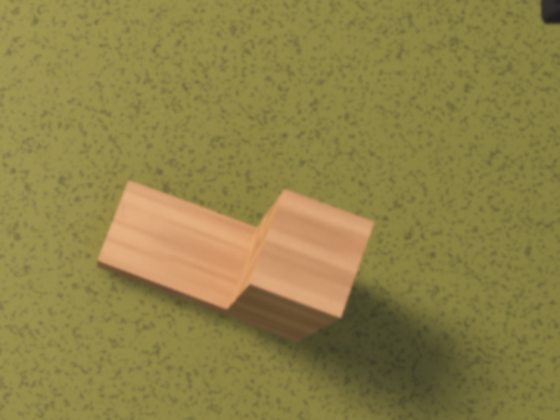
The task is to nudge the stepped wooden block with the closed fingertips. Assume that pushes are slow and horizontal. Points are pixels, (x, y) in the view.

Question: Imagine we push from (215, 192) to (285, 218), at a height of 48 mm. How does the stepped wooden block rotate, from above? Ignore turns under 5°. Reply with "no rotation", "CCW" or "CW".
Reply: CW

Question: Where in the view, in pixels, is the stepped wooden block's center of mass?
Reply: (260, 265)

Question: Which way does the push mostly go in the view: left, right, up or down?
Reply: right
